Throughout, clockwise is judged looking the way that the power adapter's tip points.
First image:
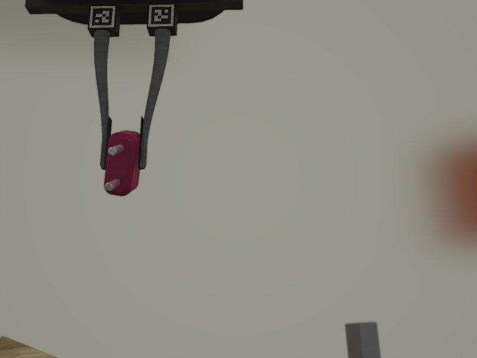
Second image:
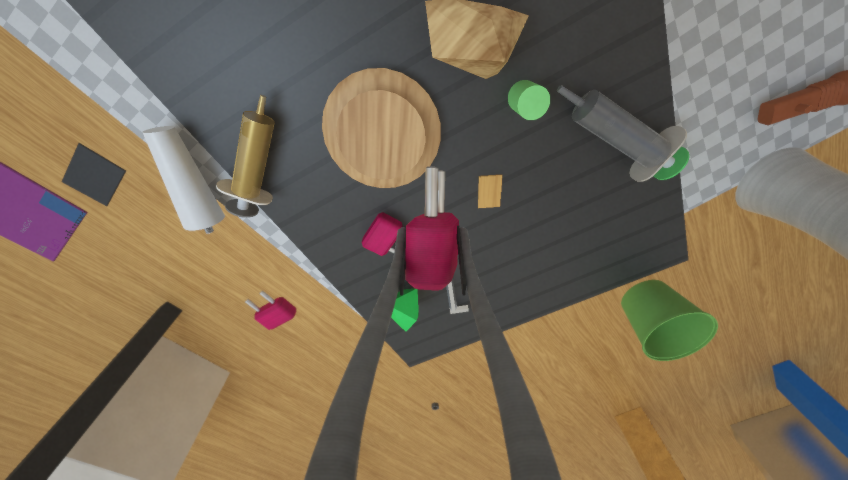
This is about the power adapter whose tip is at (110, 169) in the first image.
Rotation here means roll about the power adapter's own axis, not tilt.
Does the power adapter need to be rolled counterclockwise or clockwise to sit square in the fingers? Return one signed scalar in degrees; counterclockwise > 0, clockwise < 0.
-9
